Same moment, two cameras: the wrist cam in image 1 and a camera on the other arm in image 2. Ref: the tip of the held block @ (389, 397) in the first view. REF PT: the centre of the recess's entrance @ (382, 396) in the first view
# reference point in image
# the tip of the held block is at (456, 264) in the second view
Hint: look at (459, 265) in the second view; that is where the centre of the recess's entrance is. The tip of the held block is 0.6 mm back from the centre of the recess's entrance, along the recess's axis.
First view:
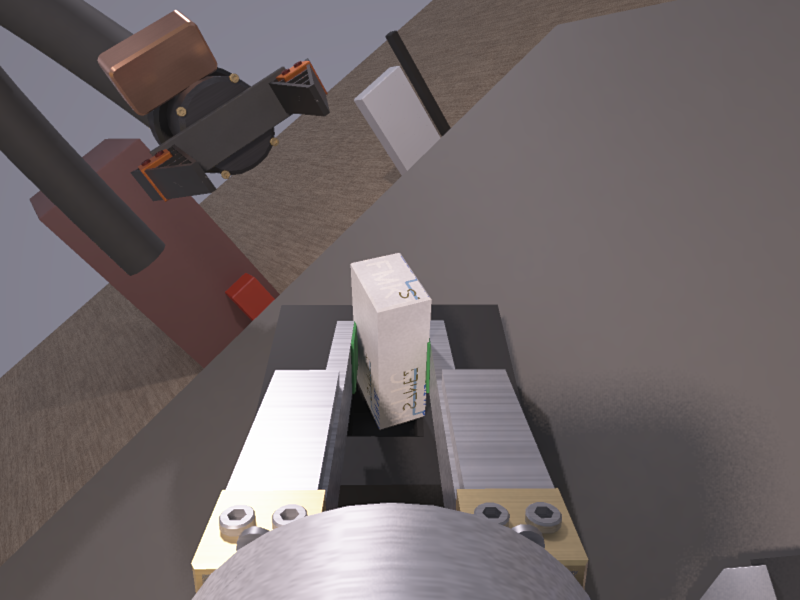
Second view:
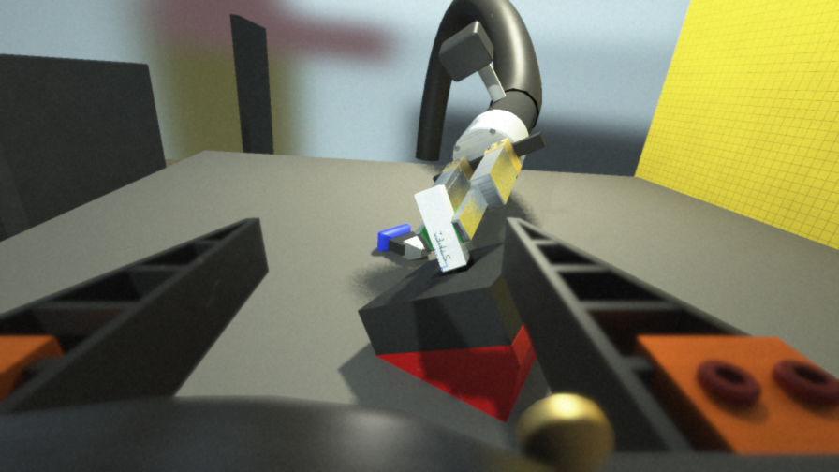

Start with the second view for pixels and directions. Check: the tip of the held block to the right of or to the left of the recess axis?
left
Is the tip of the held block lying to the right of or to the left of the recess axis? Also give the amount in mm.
1.5 mm left
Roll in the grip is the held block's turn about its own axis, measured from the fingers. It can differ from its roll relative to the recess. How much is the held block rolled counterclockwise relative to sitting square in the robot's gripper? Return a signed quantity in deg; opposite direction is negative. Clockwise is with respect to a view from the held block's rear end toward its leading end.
+20.7
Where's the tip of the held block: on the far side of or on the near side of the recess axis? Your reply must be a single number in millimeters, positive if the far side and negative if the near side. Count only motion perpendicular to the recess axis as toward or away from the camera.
+2.3
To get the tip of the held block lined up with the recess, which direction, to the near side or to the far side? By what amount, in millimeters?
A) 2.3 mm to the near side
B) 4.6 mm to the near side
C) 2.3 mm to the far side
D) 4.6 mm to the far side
A
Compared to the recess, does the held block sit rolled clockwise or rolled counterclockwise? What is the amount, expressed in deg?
20.7 degrees counterclockwise
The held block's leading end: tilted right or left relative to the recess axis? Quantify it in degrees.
1.0 degrees left
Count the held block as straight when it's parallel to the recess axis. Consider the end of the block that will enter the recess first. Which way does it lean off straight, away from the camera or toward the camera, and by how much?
Toward the camera, 1.9°
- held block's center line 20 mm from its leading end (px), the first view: (389, 355)
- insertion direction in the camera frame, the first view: [-0.01, 0.79, 0.61]
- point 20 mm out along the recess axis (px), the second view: (448, 235)
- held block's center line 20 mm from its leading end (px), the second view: (446, 234)
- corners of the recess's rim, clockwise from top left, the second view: (433, 277), (455, 260), (484, 253), (465, 270)
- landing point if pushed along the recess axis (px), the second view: (457, 265)
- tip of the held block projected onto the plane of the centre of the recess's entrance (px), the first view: (389, 399)
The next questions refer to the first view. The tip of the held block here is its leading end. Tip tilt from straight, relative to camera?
2.1° away from the camera.
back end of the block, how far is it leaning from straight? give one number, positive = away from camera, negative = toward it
-2.1°
